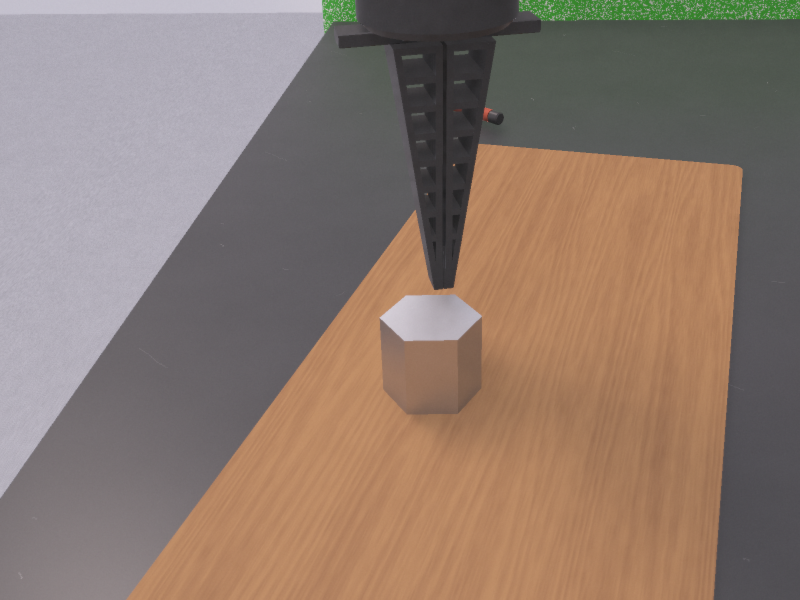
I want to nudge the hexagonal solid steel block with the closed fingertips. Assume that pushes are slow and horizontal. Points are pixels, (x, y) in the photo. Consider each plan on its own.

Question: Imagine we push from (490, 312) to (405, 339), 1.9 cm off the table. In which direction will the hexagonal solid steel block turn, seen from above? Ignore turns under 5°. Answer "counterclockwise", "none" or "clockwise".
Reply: counterclockwise

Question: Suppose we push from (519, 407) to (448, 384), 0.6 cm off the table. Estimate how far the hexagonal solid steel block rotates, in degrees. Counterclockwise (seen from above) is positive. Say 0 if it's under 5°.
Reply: 0
